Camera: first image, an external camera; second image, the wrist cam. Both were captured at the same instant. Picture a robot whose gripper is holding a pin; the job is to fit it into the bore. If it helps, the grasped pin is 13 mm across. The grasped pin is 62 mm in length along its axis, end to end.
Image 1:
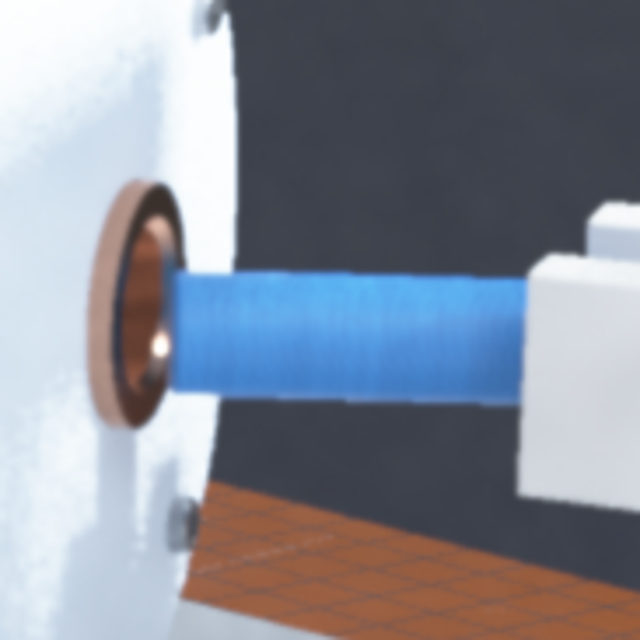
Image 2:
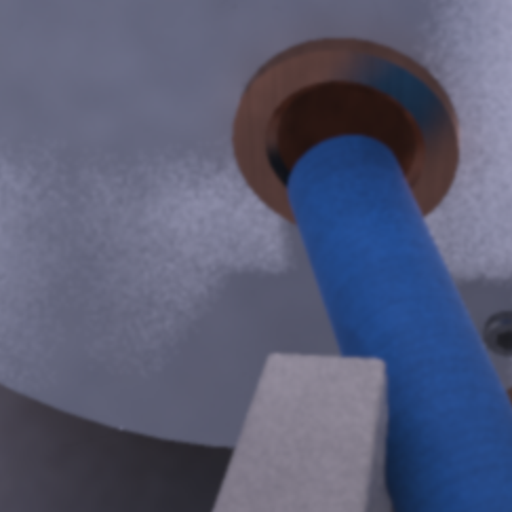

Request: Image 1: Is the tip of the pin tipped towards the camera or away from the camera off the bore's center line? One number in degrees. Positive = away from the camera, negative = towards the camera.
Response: -20.4

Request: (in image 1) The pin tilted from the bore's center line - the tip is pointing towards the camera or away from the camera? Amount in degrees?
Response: Towards, 20.4°

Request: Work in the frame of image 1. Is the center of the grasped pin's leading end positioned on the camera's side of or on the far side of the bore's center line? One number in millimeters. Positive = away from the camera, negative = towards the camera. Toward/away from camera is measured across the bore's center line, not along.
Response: 1

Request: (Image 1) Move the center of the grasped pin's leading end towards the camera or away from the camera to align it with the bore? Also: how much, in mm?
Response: Towards, 1 mm
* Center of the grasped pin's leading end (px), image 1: [169, 332]
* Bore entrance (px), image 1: [150, 305]
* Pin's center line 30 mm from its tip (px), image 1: [456, 340]
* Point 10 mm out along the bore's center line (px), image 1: [242, 315]
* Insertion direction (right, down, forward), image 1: [-0.96, -0.10, 0.26]
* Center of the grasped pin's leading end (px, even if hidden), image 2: [342, 180]
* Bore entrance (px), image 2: [344, 149]
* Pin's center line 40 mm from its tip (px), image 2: [449, 444]
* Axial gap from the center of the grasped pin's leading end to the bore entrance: 2 mm
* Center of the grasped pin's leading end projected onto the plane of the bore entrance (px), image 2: [345, 168]
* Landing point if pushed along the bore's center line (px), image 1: [149, 330]
